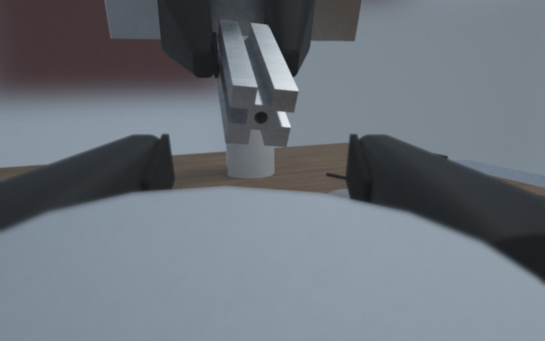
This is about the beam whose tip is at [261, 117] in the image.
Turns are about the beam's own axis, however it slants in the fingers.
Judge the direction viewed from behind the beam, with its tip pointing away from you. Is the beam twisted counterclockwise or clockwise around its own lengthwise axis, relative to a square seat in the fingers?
counterclockwise

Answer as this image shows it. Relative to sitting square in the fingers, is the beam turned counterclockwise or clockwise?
clockwise

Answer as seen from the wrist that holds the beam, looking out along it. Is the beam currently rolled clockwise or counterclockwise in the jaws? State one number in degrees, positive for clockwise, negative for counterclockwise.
-7
